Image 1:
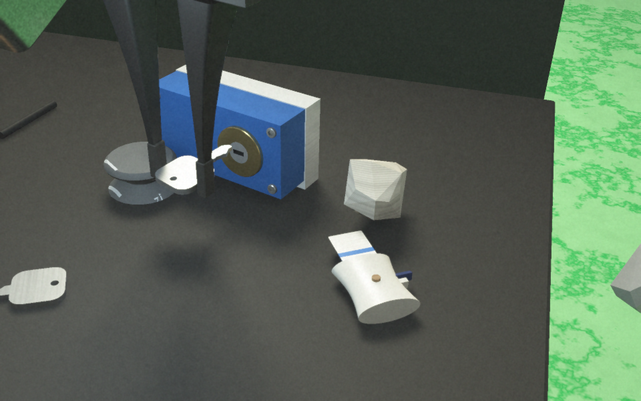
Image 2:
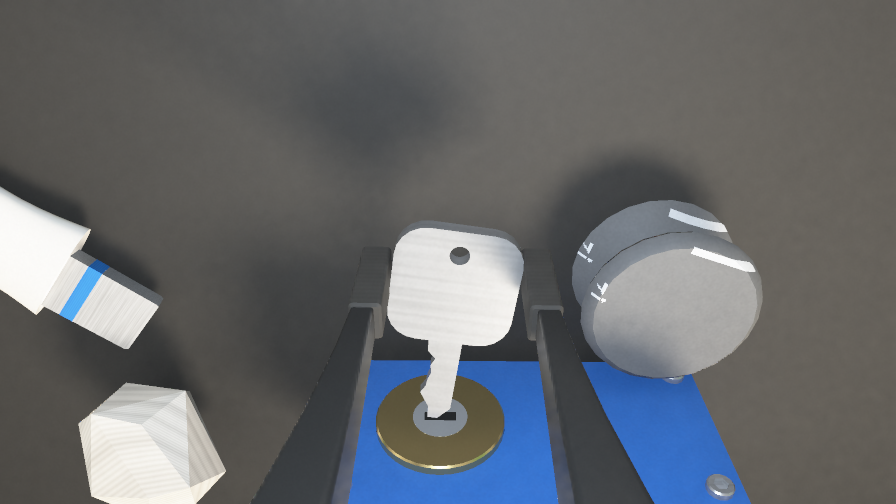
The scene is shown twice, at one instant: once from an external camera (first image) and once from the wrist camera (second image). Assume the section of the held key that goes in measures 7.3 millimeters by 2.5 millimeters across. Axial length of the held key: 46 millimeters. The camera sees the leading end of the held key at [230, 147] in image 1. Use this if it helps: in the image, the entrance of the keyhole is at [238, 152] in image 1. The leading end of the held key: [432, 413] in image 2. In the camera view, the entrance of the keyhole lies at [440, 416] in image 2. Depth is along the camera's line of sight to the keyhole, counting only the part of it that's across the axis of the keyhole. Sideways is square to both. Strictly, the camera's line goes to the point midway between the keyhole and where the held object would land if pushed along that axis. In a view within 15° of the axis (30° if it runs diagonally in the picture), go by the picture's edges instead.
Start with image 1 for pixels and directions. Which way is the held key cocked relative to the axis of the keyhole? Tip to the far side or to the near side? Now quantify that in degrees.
Near side, 8.8°
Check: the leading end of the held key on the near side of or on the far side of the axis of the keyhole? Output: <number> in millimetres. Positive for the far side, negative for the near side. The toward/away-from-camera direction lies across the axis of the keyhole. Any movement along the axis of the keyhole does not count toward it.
-6.6
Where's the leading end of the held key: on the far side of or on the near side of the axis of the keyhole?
Near side
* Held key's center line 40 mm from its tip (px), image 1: [176, 180]
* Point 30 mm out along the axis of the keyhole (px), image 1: [205, 175]
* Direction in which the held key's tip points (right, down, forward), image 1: [0.64, -0.47, 0.61]
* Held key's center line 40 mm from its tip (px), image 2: [458, 258]
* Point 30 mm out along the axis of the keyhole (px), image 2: [439, 317]
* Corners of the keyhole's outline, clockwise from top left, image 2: [424, 411], [455, 412], [455, 420], [424, 420]
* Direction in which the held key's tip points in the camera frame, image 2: [-0.14, 0.88, 0.46]
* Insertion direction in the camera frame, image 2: [0.00, 0.85, 0.53]
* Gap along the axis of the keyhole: 9.0 mm
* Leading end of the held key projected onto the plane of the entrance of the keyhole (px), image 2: [432, 441]
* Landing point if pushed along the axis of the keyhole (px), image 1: [240, 141]
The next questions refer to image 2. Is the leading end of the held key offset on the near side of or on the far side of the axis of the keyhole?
Near side
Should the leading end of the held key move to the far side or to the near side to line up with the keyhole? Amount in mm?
Far side, 8.0 mm
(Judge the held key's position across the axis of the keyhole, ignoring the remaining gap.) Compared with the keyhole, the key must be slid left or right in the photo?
Right
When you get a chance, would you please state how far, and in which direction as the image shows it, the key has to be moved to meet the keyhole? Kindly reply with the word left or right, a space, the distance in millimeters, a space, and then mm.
right 1.9 mm
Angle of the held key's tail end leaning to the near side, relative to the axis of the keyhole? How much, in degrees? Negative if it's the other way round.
-4.1
